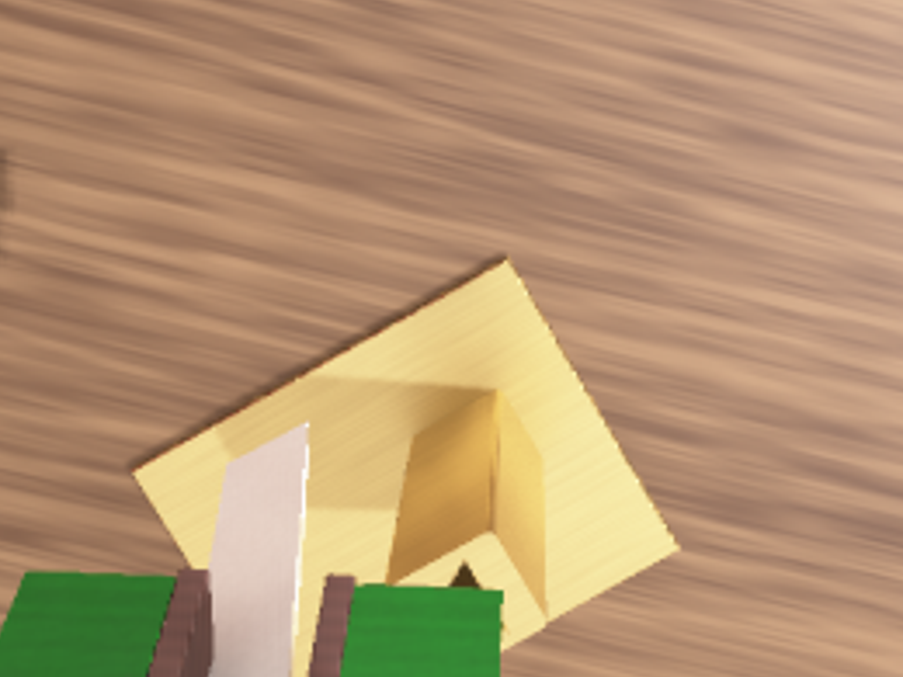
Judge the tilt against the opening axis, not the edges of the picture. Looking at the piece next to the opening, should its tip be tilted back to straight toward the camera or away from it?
Its tip should be tilted back away from the camera.

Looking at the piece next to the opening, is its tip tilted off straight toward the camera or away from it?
Its tip is tilted off toward the camera.

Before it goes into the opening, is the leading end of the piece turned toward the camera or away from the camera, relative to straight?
toward

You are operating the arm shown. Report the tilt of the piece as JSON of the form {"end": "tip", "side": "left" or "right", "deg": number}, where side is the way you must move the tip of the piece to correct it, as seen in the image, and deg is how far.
{"end": "tip", "side": "right", "deg": 7}

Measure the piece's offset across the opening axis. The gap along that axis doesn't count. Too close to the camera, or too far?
Too close.

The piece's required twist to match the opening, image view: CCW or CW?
CCW

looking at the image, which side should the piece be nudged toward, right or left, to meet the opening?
right

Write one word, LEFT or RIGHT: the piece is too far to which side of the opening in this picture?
LEFT
